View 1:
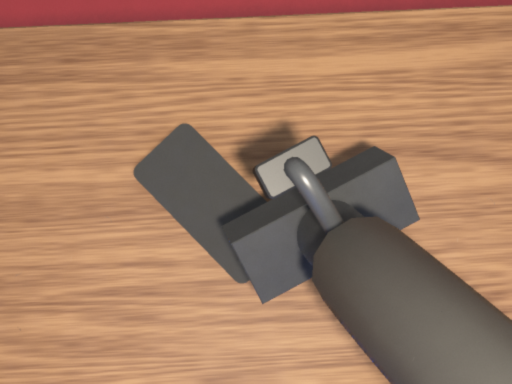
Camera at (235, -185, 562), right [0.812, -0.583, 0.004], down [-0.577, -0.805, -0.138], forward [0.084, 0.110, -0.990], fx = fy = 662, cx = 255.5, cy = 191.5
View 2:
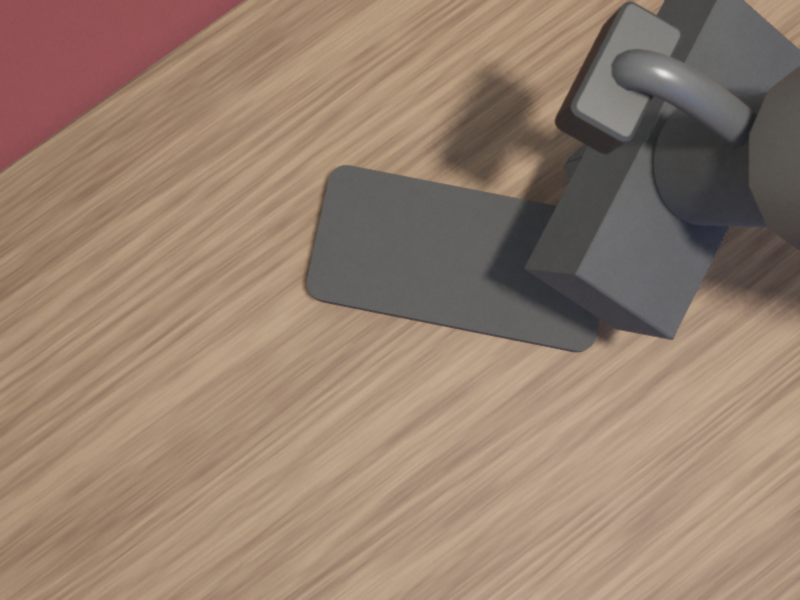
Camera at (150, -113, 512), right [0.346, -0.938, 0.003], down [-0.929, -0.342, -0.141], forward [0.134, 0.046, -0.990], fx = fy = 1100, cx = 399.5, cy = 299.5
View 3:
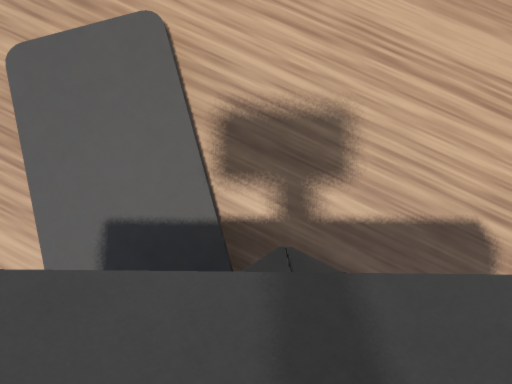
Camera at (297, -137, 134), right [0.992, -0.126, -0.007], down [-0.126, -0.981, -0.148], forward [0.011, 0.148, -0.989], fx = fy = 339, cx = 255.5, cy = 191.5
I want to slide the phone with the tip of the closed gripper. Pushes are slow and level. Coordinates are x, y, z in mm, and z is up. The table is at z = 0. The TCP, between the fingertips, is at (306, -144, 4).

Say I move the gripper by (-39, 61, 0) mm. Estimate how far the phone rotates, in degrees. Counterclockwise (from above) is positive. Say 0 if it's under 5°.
8
